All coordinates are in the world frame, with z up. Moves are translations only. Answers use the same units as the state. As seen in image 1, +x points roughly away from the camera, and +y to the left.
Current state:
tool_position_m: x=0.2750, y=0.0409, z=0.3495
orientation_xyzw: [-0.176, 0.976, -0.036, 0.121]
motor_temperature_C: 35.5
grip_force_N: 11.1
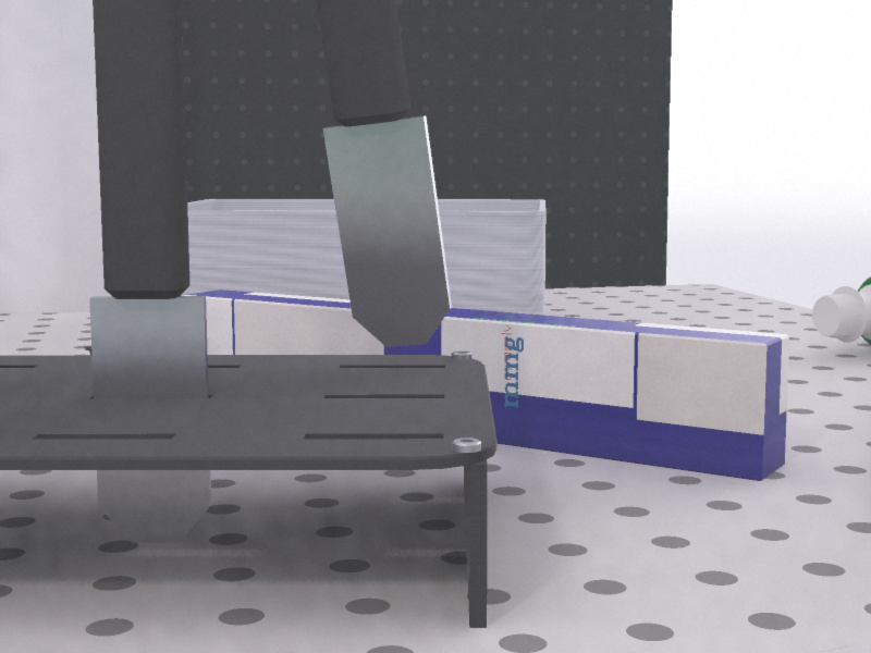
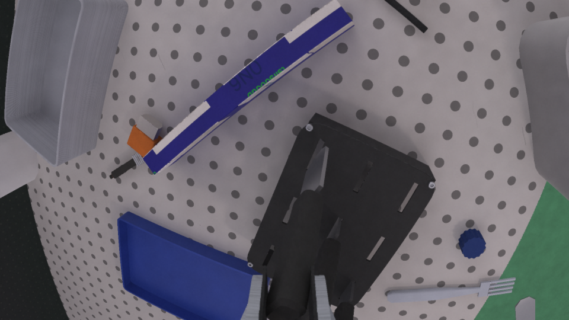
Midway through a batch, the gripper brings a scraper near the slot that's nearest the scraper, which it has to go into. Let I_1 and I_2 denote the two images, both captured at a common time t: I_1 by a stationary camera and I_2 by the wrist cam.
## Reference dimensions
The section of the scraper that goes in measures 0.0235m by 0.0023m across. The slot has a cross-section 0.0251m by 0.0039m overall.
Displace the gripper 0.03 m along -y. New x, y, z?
x=0.2750, y=0.0109, z=0.3495

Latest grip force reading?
11.1 N
